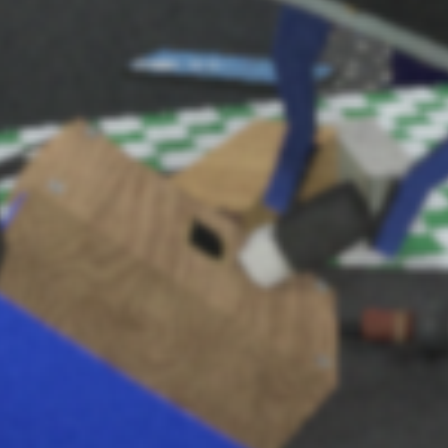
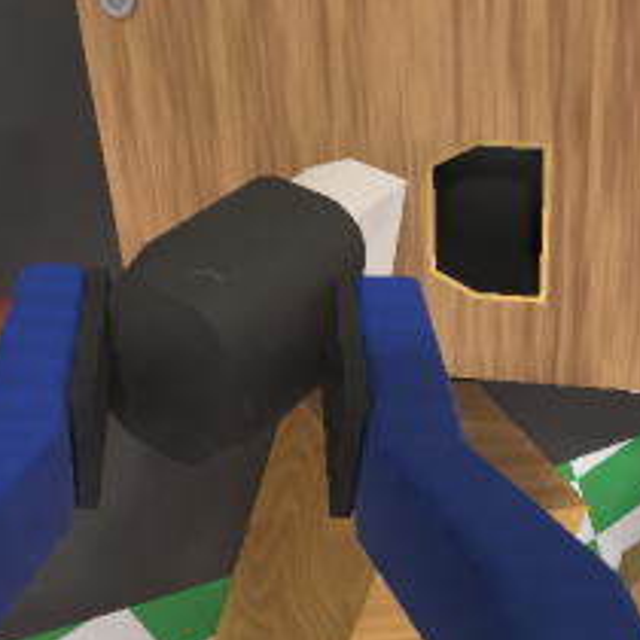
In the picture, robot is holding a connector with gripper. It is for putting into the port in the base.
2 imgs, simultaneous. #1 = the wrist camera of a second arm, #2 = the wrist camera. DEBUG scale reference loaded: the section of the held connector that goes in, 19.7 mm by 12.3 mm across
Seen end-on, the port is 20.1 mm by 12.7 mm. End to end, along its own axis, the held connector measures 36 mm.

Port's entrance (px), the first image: (207, 240)
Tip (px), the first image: (257, 262)
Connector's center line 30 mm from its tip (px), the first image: (343, 215)
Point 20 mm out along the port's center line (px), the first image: (246, 188)
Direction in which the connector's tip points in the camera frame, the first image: [-0.83, 0.45, 0.32]
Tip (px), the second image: (350, 236)
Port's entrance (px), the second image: (488, 222)
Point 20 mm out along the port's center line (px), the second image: (470, 322)
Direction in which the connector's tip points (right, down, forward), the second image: [0.60, -0.43, 0.67]
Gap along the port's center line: 3 mm
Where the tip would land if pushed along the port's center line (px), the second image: (354, 224)
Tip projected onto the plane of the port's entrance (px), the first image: (252, 268)
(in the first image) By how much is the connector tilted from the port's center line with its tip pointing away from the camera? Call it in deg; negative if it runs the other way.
+2.6
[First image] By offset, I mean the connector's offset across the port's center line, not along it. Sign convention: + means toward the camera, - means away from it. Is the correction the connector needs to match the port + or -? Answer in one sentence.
The correction is +.
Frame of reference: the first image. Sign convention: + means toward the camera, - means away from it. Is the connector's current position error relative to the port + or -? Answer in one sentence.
The error is -.
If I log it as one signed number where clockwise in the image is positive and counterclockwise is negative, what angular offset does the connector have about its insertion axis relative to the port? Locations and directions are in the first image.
9.0°
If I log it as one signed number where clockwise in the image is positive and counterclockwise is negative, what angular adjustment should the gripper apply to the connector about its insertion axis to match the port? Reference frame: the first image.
-9.0°
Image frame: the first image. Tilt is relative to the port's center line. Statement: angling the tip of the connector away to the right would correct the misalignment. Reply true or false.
true
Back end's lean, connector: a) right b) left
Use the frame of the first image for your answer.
a
